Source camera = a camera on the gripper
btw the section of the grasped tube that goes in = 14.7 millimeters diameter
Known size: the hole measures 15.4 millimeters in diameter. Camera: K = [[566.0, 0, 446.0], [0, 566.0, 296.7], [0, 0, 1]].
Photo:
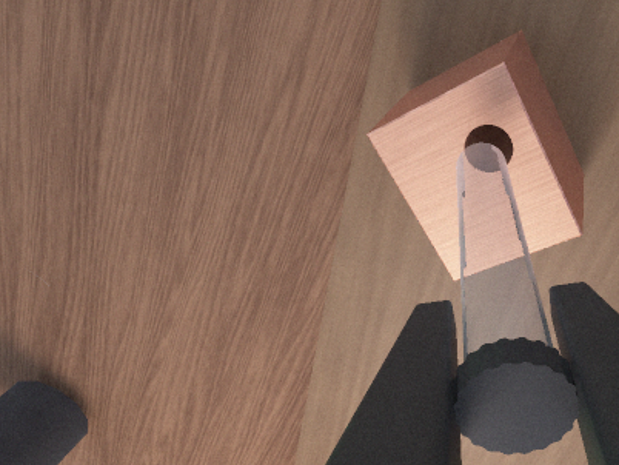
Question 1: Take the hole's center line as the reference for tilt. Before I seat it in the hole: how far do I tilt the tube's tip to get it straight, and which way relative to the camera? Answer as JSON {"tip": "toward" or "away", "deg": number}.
{"tip": "toward", "deg": 5}

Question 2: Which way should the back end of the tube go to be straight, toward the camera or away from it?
Away from the camera, by 5°.

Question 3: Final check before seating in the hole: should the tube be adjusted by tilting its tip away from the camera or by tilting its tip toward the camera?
It should be adjusted by tilting its tip 5° toward the camera.

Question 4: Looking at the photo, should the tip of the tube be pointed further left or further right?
It should be pointed further right.

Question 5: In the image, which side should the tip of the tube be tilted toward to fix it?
Right

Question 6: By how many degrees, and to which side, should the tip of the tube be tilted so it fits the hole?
11° to the right
